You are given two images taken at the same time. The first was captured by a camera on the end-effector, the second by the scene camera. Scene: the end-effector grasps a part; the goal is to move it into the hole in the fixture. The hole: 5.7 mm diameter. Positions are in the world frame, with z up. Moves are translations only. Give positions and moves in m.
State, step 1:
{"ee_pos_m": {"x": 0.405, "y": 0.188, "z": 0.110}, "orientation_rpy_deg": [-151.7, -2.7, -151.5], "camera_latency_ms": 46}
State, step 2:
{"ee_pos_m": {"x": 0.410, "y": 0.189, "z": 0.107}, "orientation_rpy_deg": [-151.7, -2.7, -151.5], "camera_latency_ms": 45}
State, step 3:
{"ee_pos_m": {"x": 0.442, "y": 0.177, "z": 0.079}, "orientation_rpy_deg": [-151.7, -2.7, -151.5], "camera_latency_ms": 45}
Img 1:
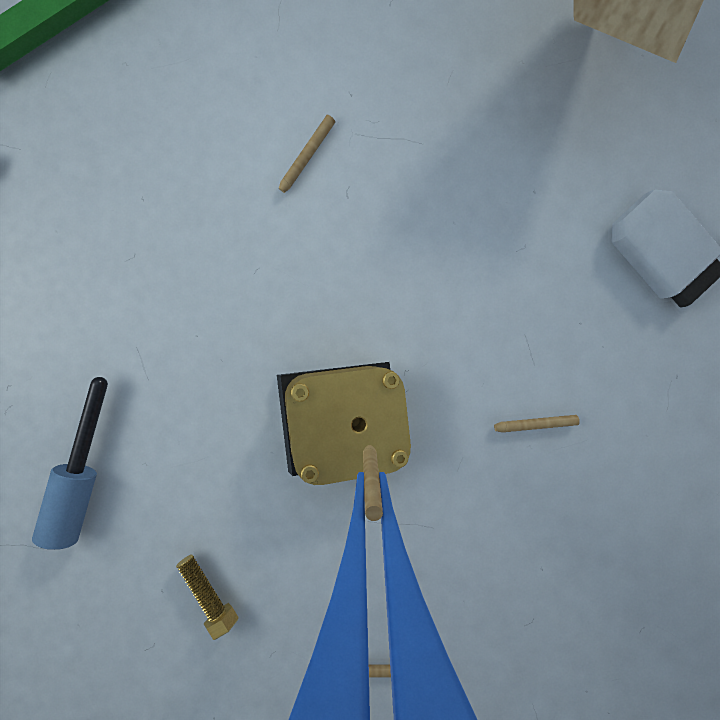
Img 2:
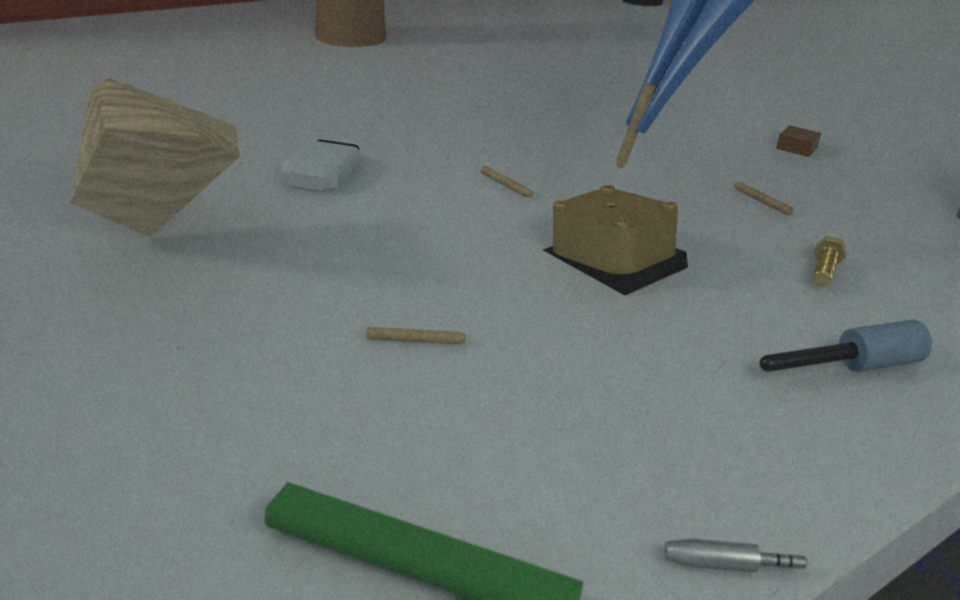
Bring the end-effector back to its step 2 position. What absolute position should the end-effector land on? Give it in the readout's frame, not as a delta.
{"x": 0.410, "y": 0.189, "z": 0.107}
